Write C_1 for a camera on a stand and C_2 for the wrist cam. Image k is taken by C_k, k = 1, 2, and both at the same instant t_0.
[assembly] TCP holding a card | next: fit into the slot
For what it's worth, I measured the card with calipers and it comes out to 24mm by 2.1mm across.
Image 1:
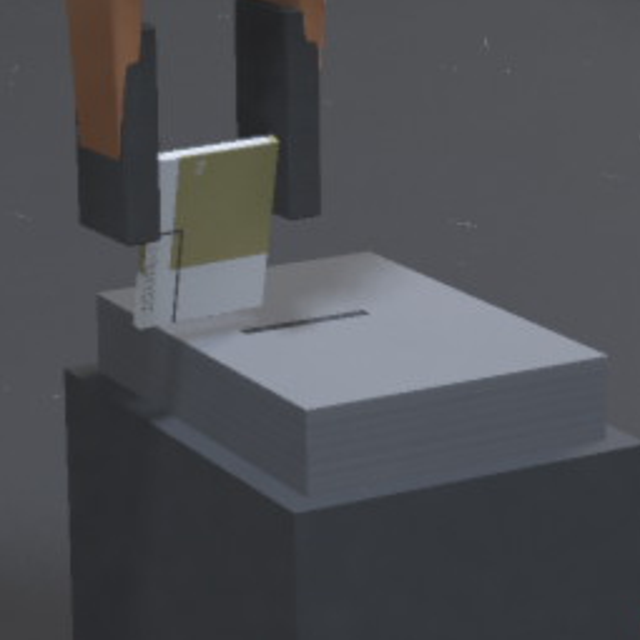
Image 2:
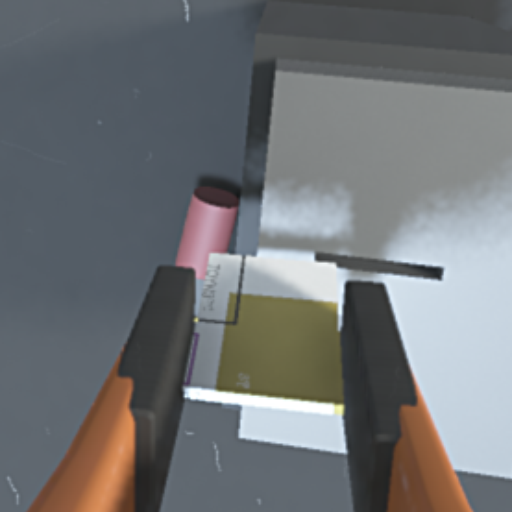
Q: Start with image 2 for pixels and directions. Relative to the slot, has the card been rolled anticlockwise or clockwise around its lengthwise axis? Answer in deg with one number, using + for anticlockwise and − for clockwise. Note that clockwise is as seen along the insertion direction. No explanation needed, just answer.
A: 3
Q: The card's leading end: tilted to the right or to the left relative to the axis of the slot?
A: right
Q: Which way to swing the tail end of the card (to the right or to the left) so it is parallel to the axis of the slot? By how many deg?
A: 3° right
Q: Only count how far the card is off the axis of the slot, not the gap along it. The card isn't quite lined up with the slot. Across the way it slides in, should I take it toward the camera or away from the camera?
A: away
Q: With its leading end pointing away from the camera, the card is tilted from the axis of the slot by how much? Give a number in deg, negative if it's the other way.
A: -14
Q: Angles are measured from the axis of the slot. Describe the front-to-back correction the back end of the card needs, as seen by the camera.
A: Leaning toward the camera
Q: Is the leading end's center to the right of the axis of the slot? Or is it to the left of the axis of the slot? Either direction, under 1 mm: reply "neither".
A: left
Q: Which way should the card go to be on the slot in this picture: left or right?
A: right
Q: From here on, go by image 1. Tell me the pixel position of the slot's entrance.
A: (305, 322)
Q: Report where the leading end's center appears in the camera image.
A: (198, 315)
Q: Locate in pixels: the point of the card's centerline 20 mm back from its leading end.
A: (207, 211)
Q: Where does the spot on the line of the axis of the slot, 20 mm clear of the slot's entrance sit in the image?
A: (303, 211)
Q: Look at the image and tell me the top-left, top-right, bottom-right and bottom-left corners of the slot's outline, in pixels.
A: (238, 330), (363, 310), (371, 313), (246, 334)
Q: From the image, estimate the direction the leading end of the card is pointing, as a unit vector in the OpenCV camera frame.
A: [-0.10, 0.91, 0.41]
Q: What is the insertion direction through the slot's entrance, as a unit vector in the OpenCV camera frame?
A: [0.01, 0.98, 0.21]
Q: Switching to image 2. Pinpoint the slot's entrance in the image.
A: (378, 266)
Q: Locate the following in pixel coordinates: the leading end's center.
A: (272, 261)
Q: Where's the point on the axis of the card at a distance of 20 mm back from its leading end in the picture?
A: (266, 341)
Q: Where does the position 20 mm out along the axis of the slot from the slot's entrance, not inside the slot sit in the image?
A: (394, 321)
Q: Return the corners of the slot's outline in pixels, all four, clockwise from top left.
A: (315, 251), (444, 267), (442, 280), (313, 265)
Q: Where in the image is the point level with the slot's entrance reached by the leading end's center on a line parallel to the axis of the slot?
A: (272, 252)
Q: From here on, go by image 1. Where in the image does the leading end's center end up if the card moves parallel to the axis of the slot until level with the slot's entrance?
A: (198, 338)
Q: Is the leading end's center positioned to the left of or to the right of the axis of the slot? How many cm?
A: 1.9 cm left
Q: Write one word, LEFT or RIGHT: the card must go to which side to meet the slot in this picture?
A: RIGHT
